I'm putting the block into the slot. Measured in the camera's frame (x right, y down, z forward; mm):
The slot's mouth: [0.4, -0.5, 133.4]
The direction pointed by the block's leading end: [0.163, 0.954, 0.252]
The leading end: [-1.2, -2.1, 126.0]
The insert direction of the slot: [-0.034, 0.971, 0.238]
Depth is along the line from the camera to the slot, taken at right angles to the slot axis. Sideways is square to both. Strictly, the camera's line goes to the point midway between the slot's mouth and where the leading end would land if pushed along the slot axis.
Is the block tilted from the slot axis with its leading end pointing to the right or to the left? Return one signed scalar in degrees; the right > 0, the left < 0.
11
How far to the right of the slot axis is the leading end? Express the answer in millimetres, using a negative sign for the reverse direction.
-2
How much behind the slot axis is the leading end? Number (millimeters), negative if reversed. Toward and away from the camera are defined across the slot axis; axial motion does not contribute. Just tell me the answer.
-7
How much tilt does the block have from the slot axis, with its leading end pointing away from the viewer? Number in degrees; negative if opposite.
1
